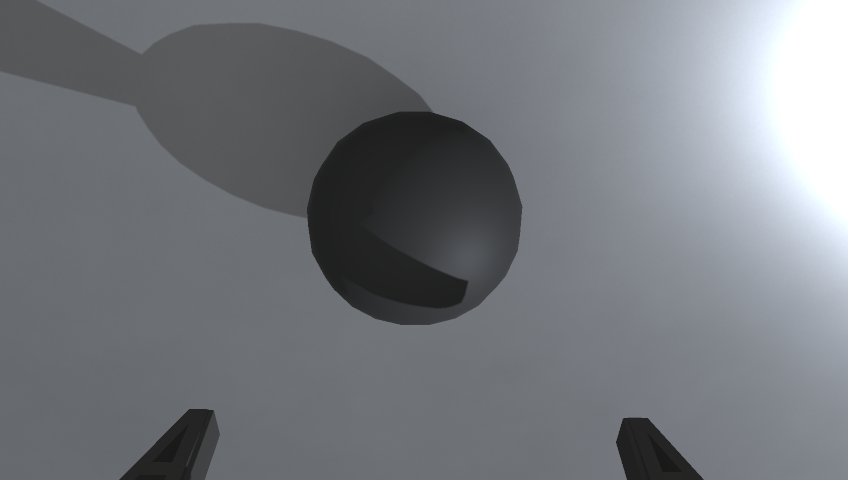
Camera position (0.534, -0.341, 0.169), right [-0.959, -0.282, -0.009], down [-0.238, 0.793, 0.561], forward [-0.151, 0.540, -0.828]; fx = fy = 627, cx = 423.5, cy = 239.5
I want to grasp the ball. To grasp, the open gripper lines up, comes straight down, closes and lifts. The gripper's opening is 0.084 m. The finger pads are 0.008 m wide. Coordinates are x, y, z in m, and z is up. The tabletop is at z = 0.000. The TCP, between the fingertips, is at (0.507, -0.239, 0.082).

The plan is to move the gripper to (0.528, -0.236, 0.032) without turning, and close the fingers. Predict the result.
A finger hits the ball on the way in.
